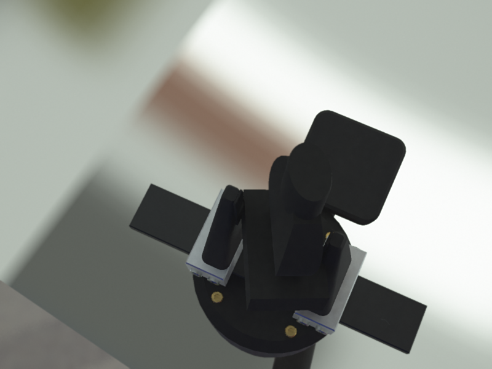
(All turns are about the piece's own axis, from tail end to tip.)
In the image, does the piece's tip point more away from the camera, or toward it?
toward

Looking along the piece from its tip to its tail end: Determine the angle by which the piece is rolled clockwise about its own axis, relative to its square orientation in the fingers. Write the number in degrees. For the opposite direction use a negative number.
-27
